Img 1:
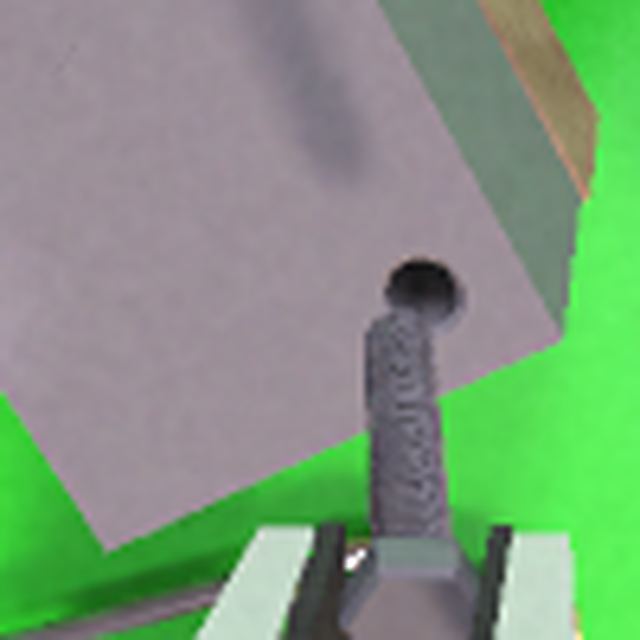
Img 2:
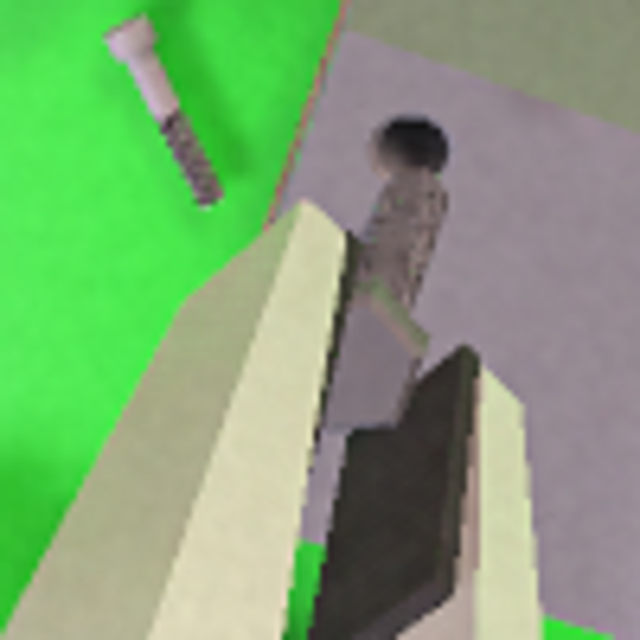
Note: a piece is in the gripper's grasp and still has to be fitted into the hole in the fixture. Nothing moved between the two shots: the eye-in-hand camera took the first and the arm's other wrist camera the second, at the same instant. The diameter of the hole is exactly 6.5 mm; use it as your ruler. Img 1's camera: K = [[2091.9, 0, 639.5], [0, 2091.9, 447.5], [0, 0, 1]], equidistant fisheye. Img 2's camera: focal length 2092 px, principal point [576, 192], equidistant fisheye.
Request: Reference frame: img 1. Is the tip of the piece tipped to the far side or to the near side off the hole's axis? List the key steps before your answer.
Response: Tip at [399, 339]
30 mm back along its center line: [411, 536]
If it were straight, that would be at [349, 501]
The difference has a component of 18.3 px to the far side
At about 12.35 px/mm, that's 18.3 / 12.35 = 1.5 mm
Its tail end leans asin(1.5 / 30) = 3° that way, so its tip points to the near side
Answer: Near side

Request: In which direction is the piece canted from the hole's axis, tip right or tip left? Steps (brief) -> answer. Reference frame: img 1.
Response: Tip at [399, 339]
30 mm back along its center line: [411, 536]
If it were straight, that would be at [349, 501]
The difference has a component of 69.5 px right
At about 14.04 px/mm, that's 69.5 / 14.04 = 5.0 mm
Its tail end leans asin(5.0 / 30) = 10° that way, so its tip points left
Answer: Left

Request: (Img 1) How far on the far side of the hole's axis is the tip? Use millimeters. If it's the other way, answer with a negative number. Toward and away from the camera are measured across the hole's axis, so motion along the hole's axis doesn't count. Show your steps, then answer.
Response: Img 1: tip at [399, 339], hole at [420, 297]
Img 2: tip at [414, 199], hole at [412, 153]
Let g be the gap along the axis, d the offset away from img 1's camera, and s the offset to the right in img 1
s ≈ -0.7 mm
In img 1 it looks 3.9 mm out along the axis: 0.38 g + 0.92 d = 3.9
In img 2 it looks 3.8 mm out along the axis: 0.42 g - 0.54 d - 0.72 s = 3.8
Solving: g = 8.7 mm, d = 0.7 mm
Answer: 0.7
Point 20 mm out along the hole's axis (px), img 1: [392, 390]
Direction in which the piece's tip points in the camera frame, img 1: [-0.13, -0.51, 0.85]
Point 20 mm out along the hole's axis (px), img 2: [391, 256]
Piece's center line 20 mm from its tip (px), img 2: [385, 271]
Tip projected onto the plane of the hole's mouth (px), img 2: [422, 157]
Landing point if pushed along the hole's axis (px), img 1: [411, 301]
